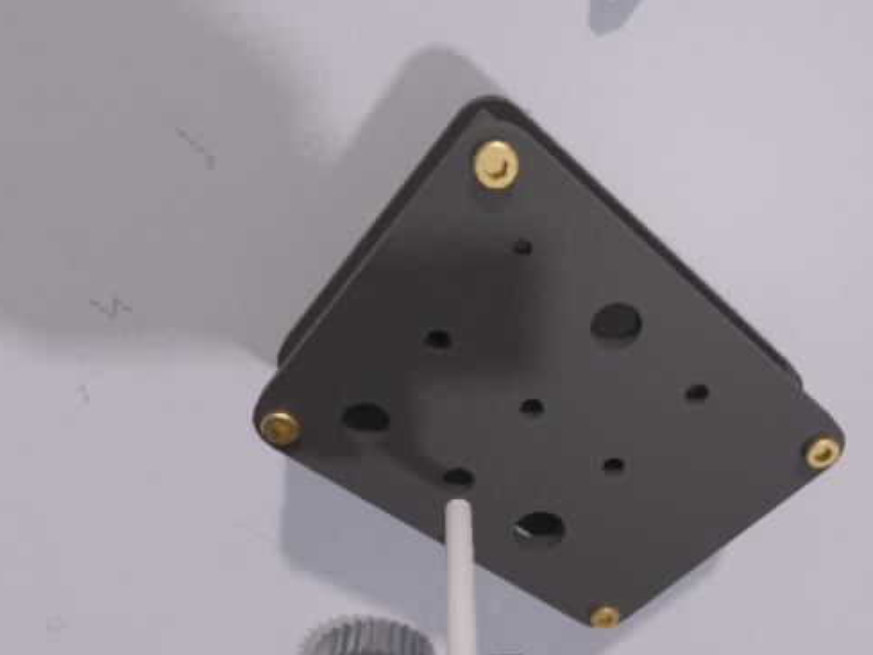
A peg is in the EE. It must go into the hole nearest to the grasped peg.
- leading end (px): (458, 508)
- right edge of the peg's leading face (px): (470, 508)
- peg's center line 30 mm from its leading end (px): (461, 638)
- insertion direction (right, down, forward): [-0.06, -0.57, 0.82]
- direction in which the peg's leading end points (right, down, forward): [-0.08, -0.54, 0.84]
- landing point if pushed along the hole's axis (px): (458, 487)
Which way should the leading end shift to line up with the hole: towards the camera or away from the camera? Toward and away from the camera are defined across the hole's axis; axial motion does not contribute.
towards
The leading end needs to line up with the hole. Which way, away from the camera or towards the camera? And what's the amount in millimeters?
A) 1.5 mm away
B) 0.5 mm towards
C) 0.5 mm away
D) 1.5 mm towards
D
